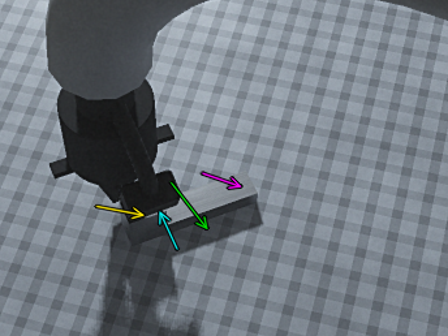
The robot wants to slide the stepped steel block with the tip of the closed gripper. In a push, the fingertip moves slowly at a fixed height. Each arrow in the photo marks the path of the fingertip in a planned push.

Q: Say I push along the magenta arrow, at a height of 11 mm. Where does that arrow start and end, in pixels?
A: From (202, 173) to (240, 186)

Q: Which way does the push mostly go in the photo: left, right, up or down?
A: right

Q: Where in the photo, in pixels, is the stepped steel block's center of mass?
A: (175, 209)

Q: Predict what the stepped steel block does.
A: It slides, and turns clockwise by about 10° (seen from above).
